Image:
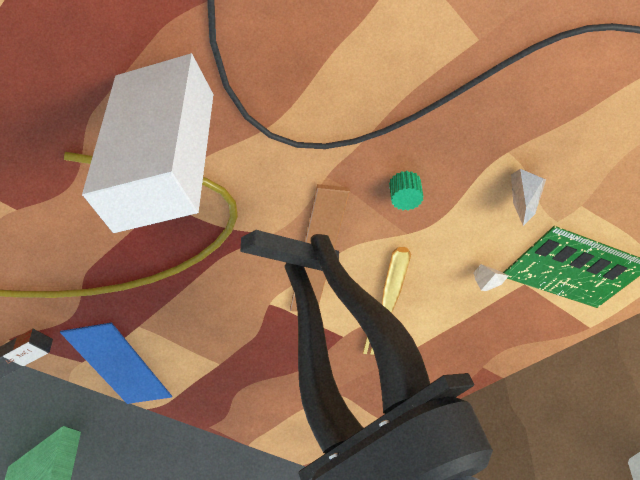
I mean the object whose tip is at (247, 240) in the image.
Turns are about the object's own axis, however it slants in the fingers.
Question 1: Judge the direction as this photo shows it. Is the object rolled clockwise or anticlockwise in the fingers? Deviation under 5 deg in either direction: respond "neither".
Clockwise
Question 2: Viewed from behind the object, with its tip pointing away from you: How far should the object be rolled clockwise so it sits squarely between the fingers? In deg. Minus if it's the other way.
22.8
